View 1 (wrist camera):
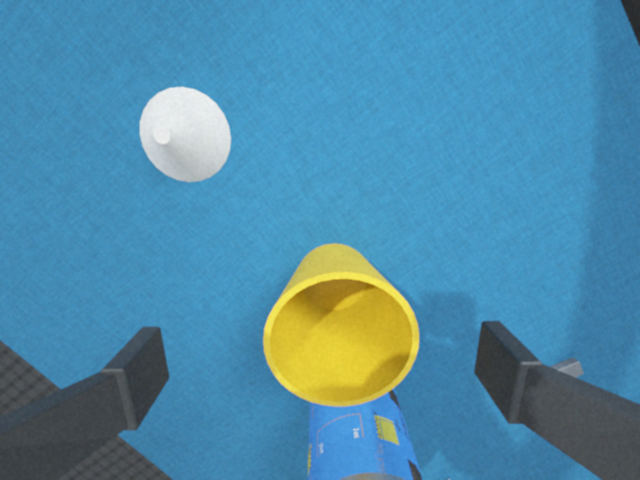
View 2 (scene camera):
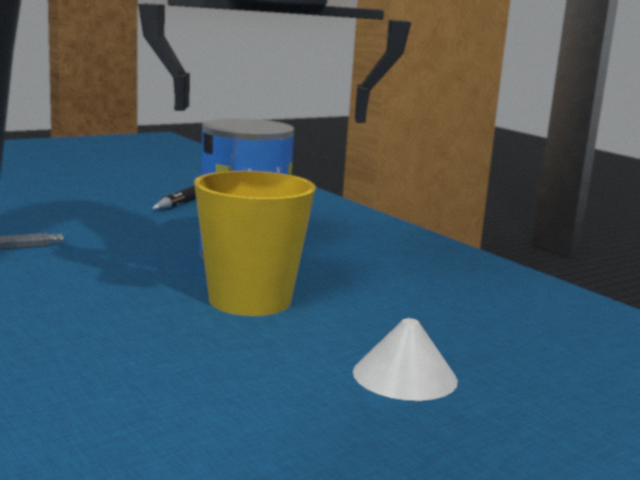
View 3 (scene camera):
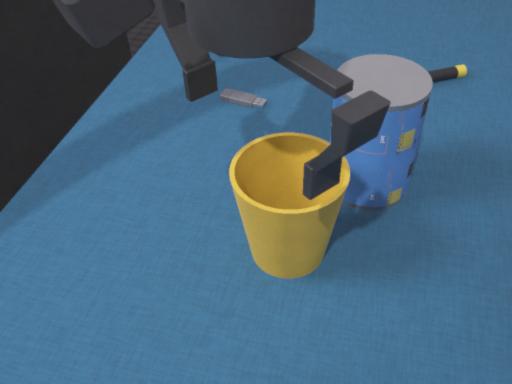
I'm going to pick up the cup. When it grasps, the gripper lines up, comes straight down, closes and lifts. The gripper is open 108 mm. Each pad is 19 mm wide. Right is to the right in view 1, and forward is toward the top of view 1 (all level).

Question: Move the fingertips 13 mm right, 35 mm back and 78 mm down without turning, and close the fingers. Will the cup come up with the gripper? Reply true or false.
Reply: true

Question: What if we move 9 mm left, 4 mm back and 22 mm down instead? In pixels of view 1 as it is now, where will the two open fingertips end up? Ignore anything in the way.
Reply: (169, 326) and (428, 322)

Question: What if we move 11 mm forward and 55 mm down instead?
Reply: (212, 264) and (428, 260)
